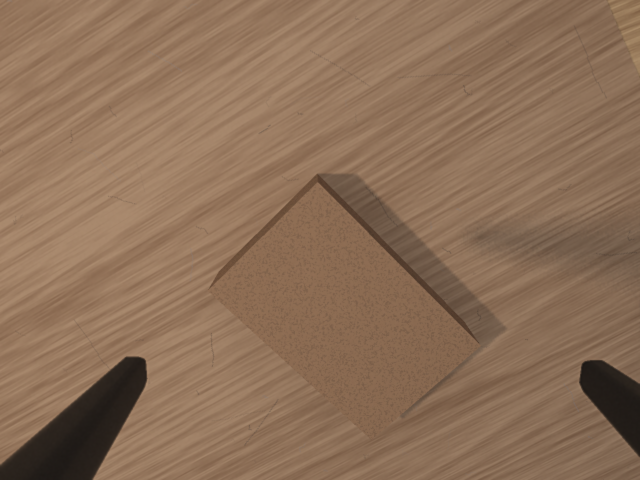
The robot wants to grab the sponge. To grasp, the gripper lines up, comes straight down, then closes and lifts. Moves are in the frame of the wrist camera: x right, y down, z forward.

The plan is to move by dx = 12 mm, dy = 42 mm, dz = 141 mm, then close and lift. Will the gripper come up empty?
Yes.

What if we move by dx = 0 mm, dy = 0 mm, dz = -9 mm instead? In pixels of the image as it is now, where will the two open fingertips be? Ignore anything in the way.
[130, 382] and [604, 386]

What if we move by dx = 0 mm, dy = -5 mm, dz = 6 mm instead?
[155, 341] and [566, 344]

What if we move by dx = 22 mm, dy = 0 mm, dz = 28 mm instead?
[271, 343] and [614, 346]

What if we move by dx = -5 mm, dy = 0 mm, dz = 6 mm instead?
[132, 363] and [544, 366]

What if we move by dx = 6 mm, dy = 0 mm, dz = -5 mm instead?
[170, 376] and [624, 380]

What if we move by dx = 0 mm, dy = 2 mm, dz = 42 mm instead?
[195, 341] and [507, 344]
